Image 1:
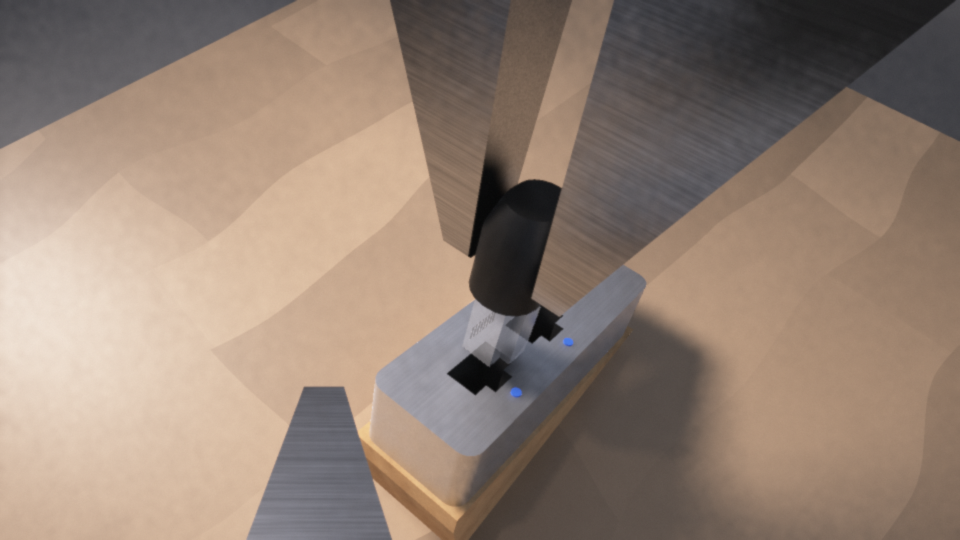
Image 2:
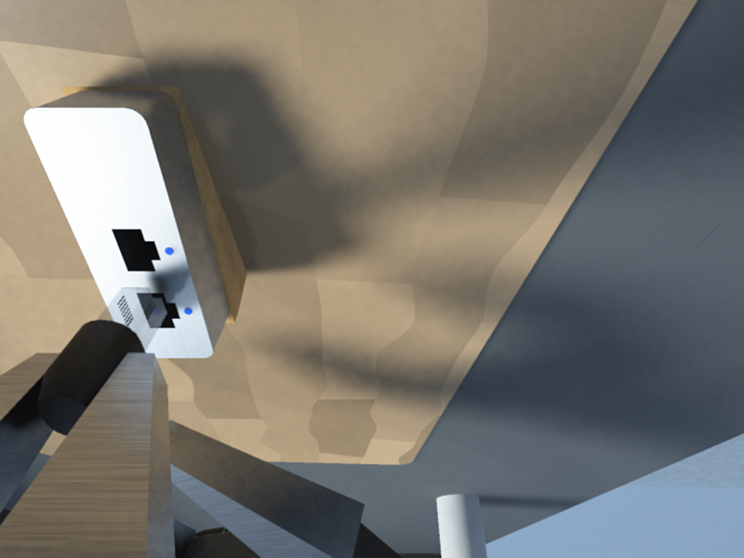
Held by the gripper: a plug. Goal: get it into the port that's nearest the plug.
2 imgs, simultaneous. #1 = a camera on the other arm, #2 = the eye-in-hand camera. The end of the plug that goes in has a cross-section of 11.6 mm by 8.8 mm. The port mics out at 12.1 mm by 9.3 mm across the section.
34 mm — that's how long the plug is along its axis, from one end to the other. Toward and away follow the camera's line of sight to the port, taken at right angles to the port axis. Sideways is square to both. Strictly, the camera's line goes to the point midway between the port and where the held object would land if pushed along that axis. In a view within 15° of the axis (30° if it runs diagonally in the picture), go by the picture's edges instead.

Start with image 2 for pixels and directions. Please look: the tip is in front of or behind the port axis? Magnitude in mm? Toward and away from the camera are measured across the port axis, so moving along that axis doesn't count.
In front, 2.8 mm
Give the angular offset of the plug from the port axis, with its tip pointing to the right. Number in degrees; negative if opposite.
-1
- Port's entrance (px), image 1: x=480, y=367
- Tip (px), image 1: x=493, y=341
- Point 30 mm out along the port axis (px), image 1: x=513, y=246
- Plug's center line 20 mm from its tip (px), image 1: x=518, y=265
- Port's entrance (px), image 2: x=156, y=311
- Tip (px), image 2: x=142, y=305
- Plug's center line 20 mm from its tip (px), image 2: x=104, y=363
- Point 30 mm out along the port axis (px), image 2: x=96, y=402
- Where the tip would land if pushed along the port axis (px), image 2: x=148, y=297
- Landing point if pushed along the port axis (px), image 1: x=490, y=352
